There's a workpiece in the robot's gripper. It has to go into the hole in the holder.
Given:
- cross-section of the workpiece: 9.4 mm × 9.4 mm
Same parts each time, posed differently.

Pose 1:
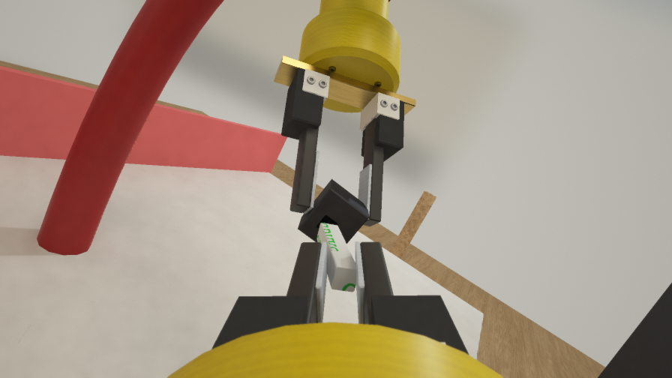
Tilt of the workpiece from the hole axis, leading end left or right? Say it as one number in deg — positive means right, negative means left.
-10
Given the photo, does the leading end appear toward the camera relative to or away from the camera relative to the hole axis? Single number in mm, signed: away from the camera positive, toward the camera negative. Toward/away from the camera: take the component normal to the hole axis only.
-7.0
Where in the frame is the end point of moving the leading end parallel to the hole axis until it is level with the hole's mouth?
(329, 214)

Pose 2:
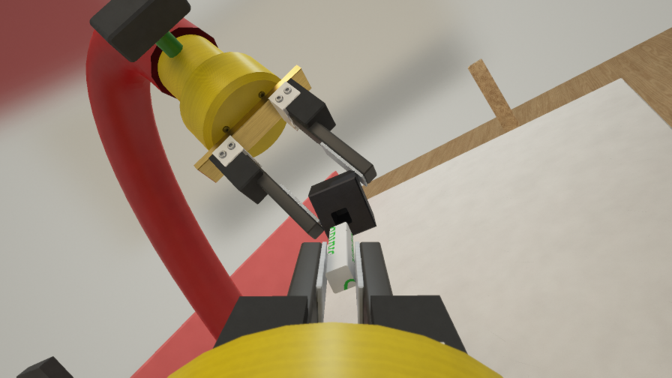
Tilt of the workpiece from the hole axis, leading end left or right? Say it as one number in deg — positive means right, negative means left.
0
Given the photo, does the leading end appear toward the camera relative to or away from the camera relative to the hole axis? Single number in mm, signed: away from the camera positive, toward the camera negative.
-0.1
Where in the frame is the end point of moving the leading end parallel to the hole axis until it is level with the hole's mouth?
(341, 217)

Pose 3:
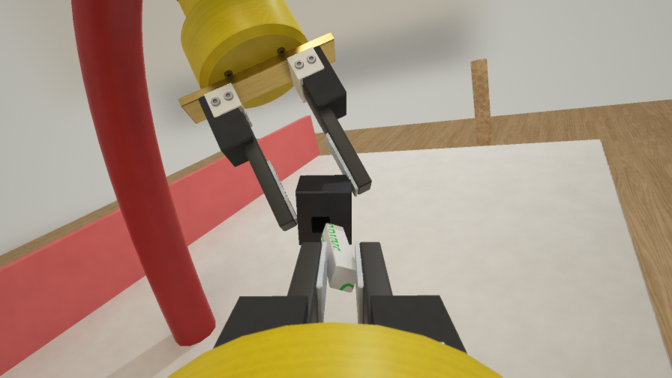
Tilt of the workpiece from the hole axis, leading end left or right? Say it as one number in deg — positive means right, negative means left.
-6
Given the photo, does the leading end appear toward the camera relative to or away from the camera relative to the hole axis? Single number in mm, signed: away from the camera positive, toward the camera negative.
-0.8
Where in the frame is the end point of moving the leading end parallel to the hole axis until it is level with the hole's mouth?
(332, 224)

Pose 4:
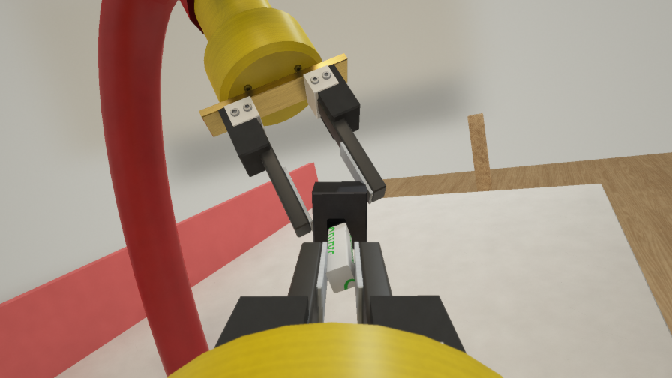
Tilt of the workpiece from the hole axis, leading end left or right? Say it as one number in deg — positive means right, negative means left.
-1
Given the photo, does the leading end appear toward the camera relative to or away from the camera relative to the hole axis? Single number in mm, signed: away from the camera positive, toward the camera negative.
+0.1
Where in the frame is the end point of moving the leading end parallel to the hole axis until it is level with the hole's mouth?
(340, 227)
